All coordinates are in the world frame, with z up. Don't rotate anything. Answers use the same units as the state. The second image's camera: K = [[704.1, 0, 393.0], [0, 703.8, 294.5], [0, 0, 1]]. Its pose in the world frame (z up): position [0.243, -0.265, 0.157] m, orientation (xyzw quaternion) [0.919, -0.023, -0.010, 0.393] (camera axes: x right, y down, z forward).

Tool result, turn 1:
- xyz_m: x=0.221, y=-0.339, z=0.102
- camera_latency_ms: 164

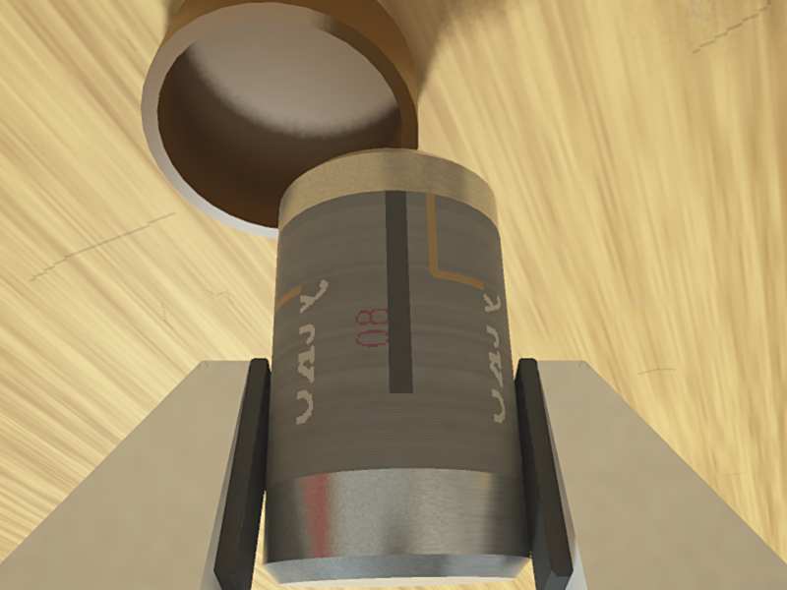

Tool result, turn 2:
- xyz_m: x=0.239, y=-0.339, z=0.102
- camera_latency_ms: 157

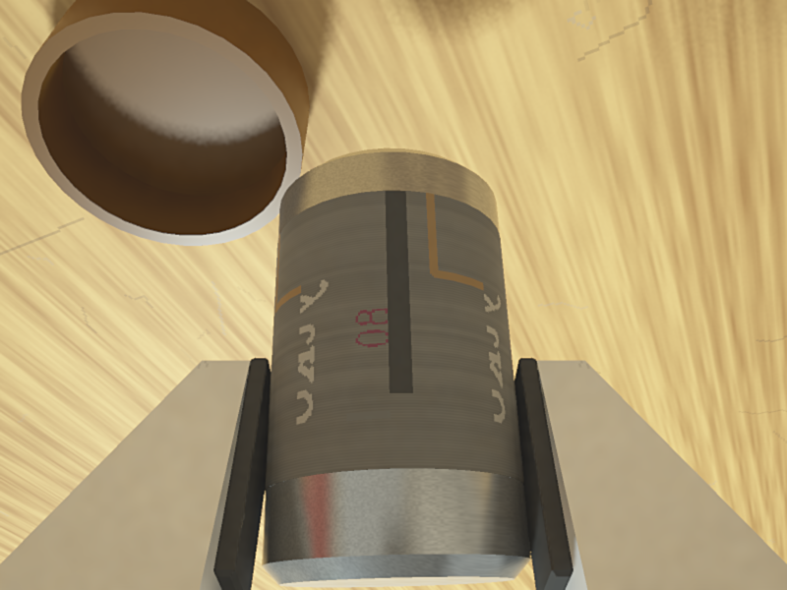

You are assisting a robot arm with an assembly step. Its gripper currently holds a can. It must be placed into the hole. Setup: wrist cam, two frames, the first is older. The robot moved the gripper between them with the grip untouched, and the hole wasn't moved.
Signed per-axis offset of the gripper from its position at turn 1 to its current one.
x=0.018, y=0.000, z=0.000
